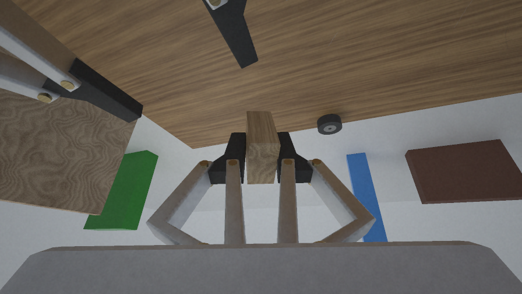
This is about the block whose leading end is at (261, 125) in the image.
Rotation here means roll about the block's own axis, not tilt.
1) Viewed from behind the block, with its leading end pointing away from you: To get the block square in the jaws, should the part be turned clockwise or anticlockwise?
Anticlockwise
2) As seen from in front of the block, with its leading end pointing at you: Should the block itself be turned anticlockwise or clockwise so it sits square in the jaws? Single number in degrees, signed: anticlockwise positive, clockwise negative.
-5
